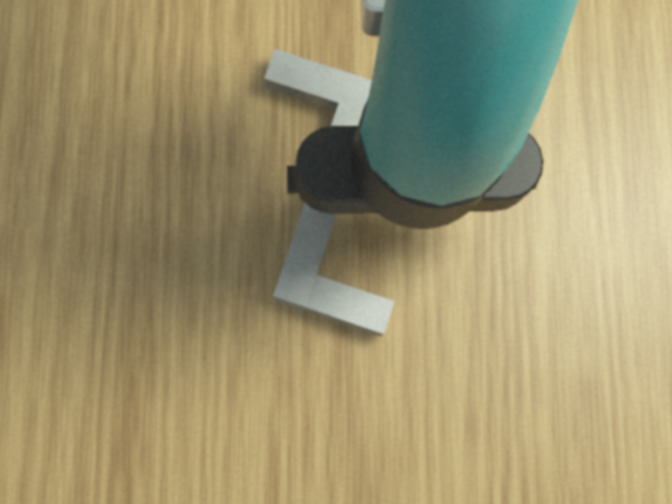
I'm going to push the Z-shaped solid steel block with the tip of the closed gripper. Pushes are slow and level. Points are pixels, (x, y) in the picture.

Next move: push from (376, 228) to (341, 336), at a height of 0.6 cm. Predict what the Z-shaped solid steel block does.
It slides, and turns clockwise by about 10° (seen from above).
